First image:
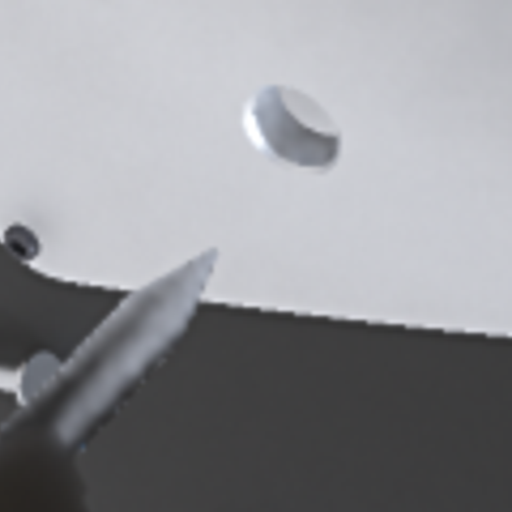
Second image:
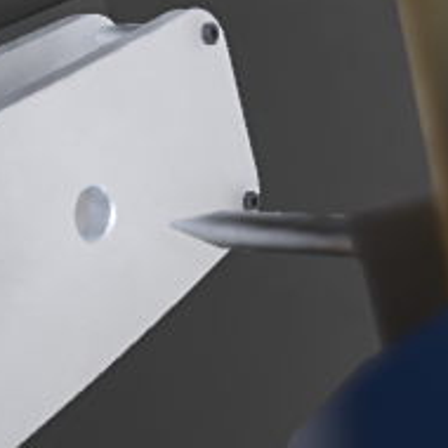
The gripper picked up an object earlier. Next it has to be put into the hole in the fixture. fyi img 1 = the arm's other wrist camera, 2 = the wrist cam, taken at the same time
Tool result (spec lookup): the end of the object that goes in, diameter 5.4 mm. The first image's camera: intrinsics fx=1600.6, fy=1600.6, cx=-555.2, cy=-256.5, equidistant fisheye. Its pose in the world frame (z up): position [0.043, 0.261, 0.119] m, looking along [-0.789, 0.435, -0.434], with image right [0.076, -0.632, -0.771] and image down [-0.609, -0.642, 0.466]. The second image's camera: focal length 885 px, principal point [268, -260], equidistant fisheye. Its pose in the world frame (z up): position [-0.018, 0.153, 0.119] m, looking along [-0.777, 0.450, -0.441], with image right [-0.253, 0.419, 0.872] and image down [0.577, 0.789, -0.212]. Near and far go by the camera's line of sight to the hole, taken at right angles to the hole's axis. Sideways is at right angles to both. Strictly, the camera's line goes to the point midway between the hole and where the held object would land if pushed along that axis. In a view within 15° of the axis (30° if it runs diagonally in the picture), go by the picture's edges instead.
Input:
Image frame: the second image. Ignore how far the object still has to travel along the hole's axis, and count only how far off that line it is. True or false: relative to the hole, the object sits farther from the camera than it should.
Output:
False
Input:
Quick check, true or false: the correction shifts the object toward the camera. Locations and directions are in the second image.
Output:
False
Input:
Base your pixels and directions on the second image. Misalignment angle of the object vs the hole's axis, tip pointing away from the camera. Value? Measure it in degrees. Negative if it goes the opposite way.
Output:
-2
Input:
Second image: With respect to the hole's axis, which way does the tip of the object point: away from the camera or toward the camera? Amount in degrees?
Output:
Toward, 2°
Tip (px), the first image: [214, 251]
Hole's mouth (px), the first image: [292, 130]
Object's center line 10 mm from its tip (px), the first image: [138, 336]
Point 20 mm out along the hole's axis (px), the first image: [159, 293]
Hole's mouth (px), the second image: [95, 213]
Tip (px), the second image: [170, 224]
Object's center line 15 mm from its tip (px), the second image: [269, 232]
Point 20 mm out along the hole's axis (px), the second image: [210, 225]
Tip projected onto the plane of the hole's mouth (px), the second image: [89, 214]
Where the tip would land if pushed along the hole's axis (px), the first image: [306, 135]
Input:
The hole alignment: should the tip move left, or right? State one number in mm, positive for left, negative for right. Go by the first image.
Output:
1
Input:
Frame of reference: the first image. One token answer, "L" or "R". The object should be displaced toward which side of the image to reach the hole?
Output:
L
